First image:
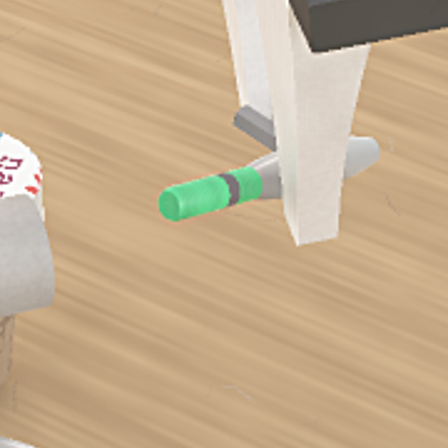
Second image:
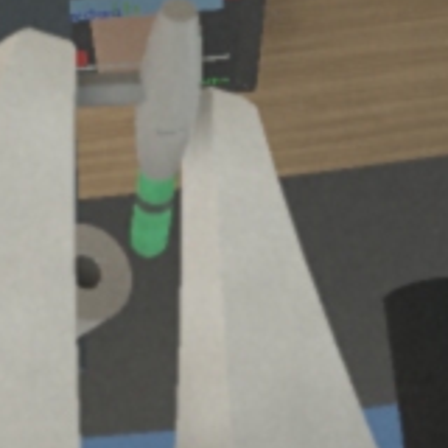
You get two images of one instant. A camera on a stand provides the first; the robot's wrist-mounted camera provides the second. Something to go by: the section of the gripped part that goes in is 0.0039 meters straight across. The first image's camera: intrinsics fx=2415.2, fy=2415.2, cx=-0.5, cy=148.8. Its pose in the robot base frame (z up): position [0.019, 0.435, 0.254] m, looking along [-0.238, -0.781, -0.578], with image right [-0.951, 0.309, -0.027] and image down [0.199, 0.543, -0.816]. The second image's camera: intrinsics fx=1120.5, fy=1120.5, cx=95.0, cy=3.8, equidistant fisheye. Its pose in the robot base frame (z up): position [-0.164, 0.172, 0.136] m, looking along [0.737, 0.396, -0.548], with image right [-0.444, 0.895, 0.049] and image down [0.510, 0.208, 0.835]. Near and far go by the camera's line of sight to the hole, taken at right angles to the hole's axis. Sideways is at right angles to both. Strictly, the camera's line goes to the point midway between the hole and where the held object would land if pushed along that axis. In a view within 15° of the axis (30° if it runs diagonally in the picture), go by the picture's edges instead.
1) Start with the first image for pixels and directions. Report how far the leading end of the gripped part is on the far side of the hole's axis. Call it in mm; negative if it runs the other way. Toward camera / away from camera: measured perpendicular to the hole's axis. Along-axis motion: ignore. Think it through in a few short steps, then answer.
The first image: tip at (168, 205), hole at (35, 249)
The second image: tip at (148, 244), hole at (85, 271)
Let g be the gap along the axis, d the offset away from the first image's camera, and s the offset downward in the first image
s ≈ -1.6 mm
In the first image it looks 15.6 mm out along the axis: 0.97 g - 0.24 d = 15.6
In the second image it looks 1.7 mm across the axis (down is positive): -0.97 d - 0.22 s = 1.7
Solving: g = 15.7 mm, d = -1.4 mm
Answer: -1.4
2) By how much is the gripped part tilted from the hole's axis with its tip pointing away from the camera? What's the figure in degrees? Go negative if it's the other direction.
-27
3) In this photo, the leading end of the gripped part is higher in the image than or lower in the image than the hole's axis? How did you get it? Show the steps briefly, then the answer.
Tip at (168, 205), hole at (35, 249)
Gap along the axis ≈ 15.8 mm
Pushed straight in, it lands at (35, 234)
Its miss has a component of 14.8 px toward the top of the picture
Scale that way ≈ 9.01 px/mm
Offset = 14.8 / 9.01 = 1.6 mm
Answer: Higher
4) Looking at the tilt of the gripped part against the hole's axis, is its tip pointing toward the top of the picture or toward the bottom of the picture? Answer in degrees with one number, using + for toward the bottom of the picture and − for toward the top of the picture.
2
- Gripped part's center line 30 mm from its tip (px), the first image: (340, 158)
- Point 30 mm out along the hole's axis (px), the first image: (284, 194)
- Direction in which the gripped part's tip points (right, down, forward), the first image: [-0.74, 0.17, -0.65]
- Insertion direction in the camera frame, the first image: [-0.95, 0.20, -0.24]
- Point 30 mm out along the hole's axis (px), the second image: (212, 177)
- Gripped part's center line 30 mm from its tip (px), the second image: (173, 53)
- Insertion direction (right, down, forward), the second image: [-0.44, 0.51, 0.74]
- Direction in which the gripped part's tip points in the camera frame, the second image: [-0.04, 0.75, 0.66]
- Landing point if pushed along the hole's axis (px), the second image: (86, 287)
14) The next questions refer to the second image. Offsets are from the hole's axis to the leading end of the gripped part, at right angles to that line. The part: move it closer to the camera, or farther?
Farther
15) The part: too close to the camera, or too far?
Too close
